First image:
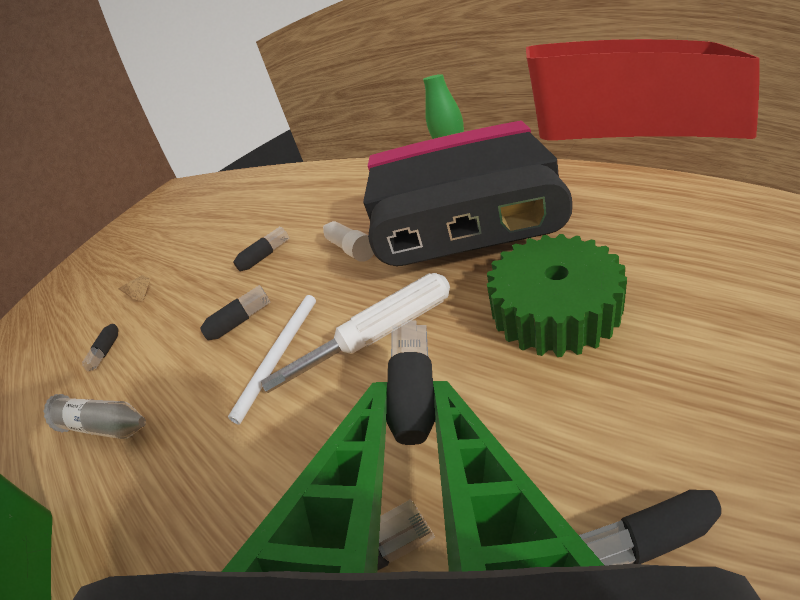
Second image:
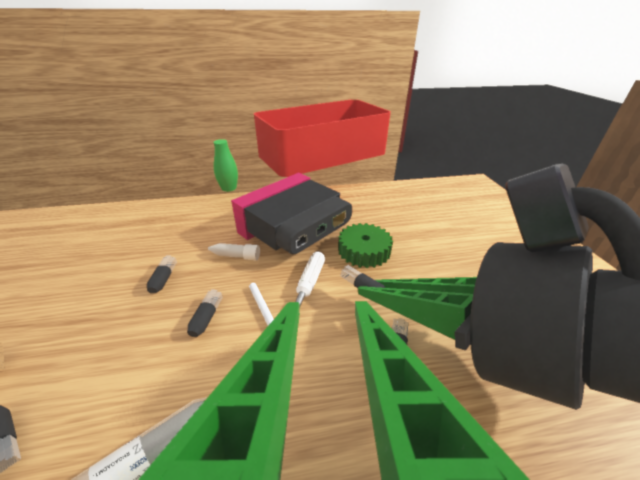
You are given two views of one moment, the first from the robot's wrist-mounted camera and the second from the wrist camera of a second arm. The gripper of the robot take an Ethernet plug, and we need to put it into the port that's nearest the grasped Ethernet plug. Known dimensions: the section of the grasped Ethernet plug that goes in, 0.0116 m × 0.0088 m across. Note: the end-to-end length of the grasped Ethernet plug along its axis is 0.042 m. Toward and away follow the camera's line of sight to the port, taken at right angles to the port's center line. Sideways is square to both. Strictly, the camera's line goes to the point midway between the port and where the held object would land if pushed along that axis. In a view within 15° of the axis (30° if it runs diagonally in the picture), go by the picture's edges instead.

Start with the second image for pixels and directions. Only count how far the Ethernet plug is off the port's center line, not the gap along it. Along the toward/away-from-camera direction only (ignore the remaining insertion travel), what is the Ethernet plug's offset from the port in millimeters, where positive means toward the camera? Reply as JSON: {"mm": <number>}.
{"mm": -3}
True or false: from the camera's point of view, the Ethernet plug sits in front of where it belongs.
False
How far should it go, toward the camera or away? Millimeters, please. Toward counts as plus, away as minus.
+3 mm
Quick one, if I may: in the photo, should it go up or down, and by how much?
Up, 2 mm
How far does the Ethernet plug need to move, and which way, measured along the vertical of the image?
2 mm toward the top
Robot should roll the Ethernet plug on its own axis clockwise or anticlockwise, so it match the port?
anticlockwise
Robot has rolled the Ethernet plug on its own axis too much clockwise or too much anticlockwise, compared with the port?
clockwise
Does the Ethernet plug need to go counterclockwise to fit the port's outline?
Yes
